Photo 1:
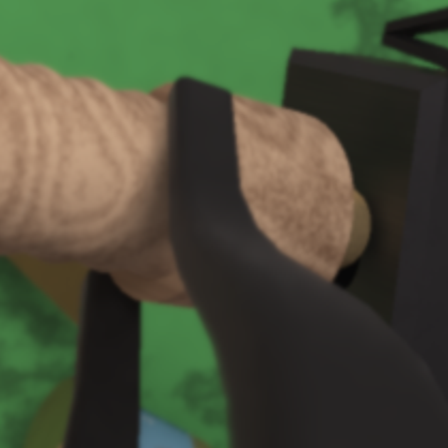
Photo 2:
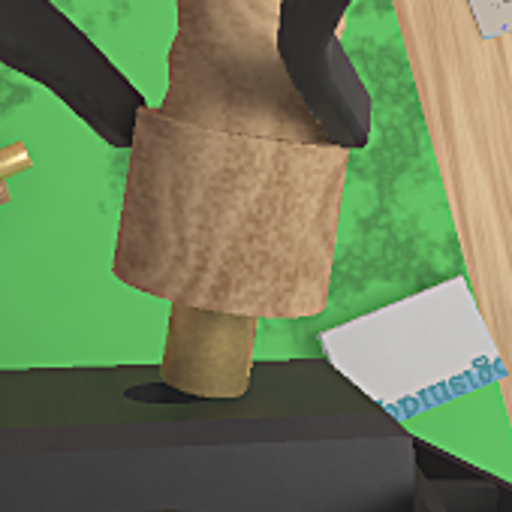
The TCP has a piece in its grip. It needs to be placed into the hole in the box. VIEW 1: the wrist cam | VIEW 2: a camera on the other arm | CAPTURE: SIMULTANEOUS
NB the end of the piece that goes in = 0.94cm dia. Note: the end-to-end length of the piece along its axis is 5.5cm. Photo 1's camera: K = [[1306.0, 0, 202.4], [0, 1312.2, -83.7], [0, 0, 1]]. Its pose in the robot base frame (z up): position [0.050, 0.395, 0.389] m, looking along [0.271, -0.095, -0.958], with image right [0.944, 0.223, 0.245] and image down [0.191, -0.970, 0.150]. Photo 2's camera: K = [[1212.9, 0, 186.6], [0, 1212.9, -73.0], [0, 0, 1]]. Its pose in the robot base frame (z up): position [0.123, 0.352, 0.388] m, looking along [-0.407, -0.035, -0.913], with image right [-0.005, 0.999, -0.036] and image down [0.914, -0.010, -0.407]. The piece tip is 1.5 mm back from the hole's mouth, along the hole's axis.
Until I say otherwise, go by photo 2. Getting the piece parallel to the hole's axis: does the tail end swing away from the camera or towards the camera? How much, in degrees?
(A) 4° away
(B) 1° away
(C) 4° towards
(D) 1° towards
A
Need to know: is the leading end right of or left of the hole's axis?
Right
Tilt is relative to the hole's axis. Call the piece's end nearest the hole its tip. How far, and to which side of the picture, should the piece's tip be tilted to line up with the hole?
9° to the right
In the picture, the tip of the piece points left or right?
left
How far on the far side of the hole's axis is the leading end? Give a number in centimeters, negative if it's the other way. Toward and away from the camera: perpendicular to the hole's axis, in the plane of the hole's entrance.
-0.2
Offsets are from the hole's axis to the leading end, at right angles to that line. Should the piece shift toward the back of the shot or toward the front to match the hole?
Toward the back
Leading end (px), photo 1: (342, 227)
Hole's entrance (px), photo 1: (333, 248)
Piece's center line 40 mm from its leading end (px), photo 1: (65, 168)
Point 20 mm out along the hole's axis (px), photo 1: (194, 247)
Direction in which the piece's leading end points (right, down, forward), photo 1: [0.76, 0.29, 0.59]
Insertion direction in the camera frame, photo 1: [0.84, 0.14, 0.52]
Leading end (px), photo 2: (203, 383)
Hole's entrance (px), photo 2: (170, 392)
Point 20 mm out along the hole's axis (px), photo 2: (169, 203)
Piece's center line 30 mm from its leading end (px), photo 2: (246, 102)
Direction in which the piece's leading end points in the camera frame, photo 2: [-0.16, 0.99, -0.07]
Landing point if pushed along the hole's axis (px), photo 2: (203, 397)
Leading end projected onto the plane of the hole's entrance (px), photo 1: (352, 227)
